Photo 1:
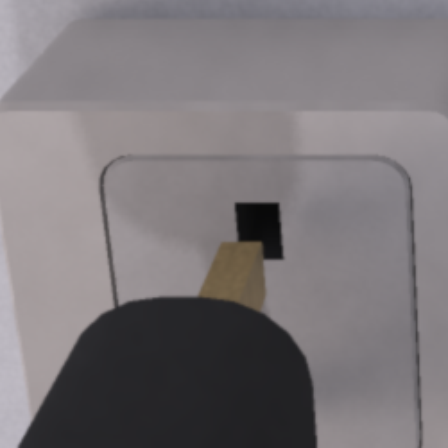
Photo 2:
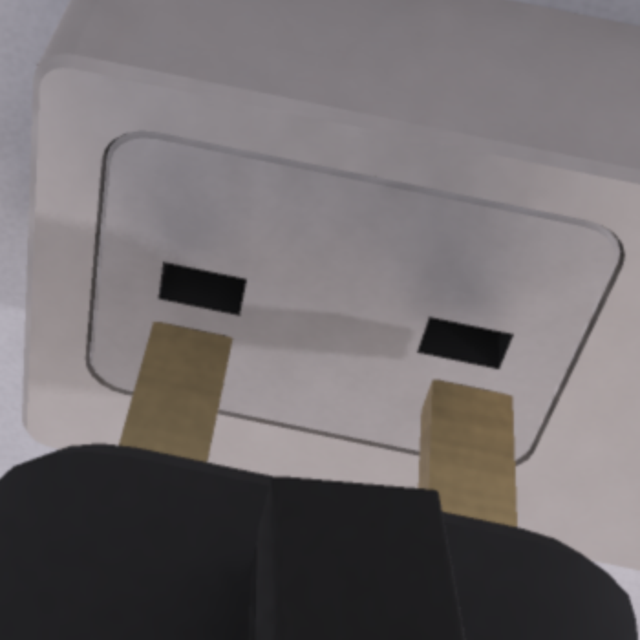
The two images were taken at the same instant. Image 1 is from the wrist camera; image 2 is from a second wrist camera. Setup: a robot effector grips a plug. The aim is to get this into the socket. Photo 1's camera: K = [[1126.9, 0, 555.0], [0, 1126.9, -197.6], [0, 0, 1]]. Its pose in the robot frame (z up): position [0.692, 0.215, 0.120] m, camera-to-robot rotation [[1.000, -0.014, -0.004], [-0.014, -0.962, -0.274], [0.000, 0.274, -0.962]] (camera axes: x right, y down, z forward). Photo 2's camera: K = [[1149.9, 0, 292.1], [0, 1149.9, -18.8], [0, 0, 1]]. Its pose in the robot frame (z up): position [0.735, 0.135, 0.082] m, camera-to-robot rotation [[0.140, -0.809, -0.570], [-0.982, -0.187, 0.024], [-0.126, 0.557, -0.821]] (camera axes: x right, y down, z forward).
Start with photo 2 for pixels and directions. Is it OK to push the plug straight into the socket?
Yes. It's lined up and straight, so push it straight in.
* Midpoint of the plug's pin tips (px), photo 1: (253, 355)
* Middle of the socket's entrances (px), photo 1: (266, 319)
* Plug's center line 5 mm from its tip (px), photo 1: (240, 393)
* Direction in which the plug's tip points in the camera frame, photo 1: [0.00, -0.27, 0.96]
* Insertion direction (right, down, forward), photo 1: [0.00, -0.27, 0.96]
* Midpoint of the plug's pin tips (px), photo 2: (328, 369)
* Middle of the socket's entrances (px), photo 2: (333, 316)
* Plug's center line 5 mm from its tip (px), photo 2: (322, 424)
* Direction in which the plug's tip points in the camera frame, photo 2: [0.13, -0.56, 0.82]
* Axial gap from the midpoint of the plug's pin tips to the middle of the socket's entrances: 0.0051 m
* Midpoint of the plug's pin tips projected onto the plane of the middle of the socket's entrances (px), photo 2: (335, 317)
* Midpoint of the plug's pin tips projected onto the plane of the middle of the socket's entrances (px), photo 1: (265, 320)
